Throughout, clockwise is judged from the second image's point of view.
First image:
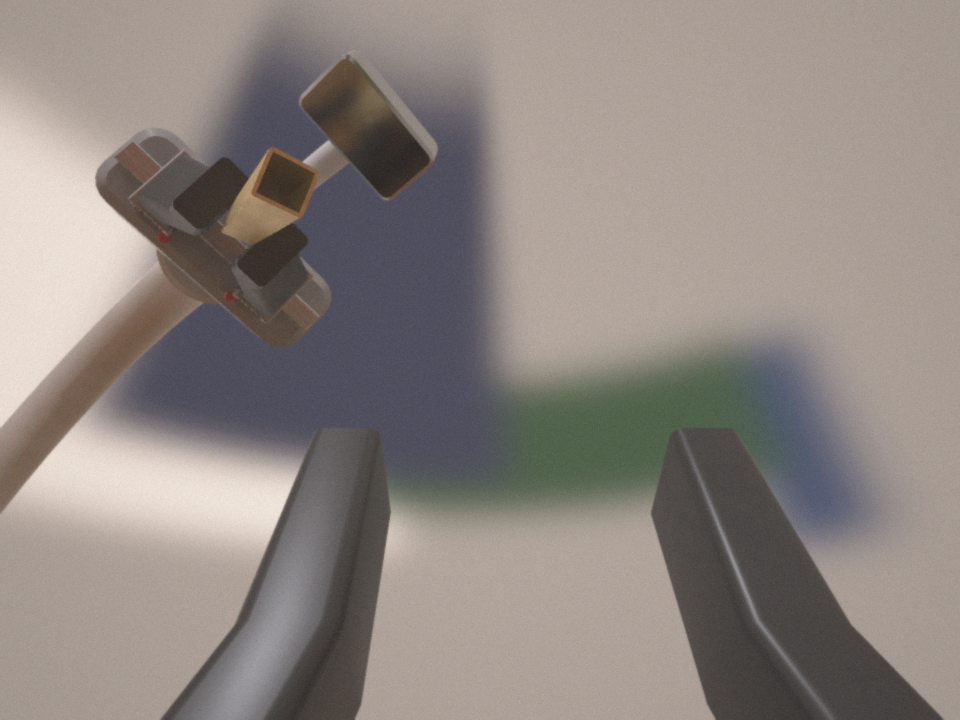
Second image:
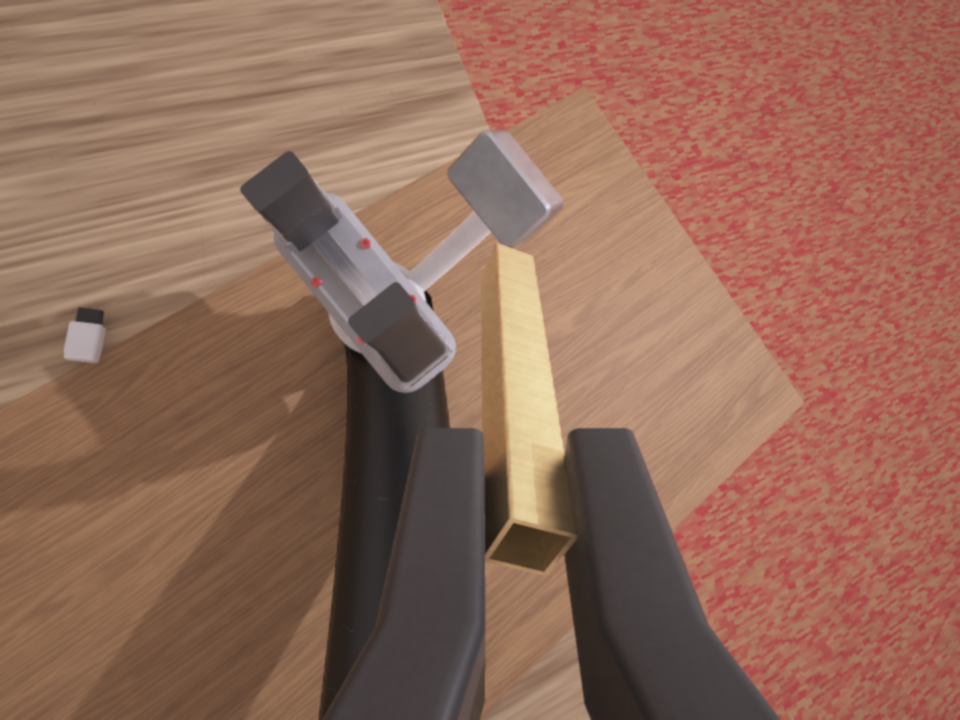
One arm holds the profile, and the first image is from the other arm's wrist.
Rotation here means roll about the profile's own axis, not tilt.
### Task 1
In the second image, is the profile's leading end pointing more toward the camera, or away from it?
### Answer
Away
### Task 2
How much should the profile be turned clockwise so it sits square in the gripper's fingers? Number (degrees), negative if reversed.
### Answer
-21.7
